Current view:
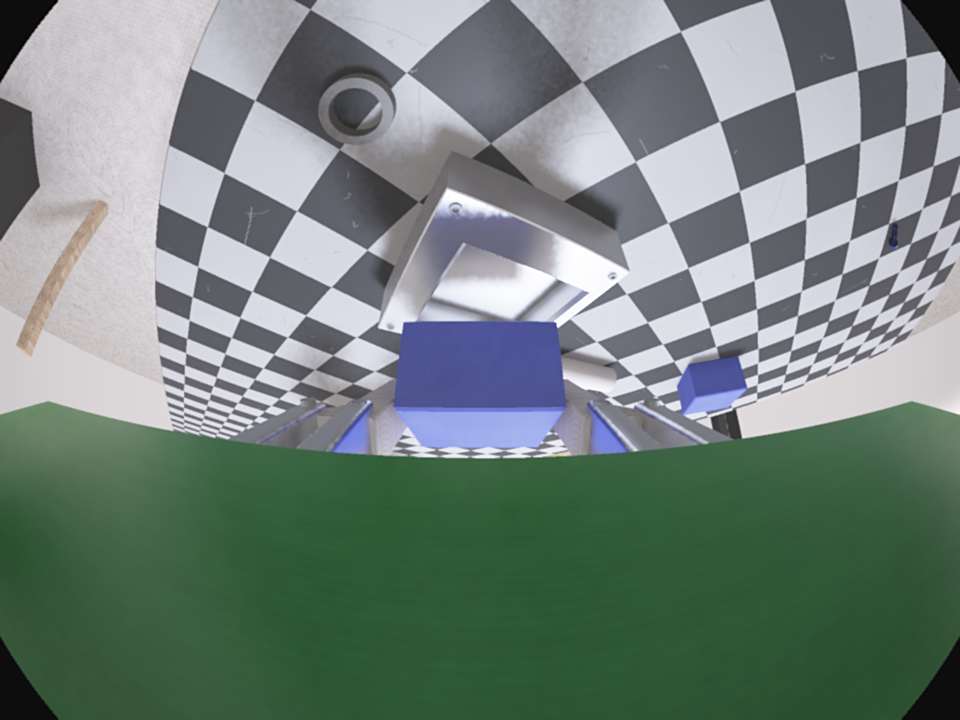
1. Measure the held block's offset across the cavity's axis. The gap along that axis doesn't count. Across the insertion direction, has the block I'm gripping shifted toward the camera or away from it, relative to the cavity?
It has shifted toward the camera.
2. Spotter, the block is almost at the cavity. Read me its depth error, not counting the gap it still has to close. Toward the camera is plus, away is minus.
+4 mm
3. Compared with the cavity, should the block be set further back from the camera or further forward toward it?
Further back
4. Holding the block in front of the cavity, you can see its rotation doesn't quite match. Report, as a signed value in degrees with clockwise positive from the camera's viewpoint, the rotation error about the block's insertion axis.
-27.1 degrees
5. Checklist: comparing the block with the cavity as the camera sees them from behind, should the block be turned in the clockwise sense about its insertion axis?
Yes
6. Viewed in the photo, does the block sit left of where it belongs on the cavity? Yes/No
Yes
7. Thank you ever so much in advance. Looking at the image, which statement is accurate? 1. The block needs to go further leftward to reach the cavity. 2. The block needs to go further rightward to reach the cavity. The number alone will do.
2
